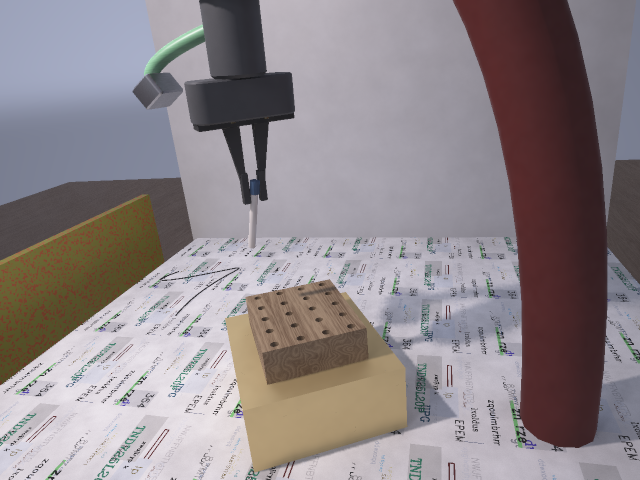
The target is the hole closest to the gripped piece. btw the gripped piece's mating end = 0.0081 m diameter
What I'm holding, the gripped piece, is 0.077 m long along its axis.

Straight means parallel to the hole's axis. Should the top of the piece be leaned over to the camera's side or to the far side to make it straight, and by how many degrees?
To the far side, 8 degrees.
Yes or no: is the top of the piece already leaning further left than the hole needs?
no
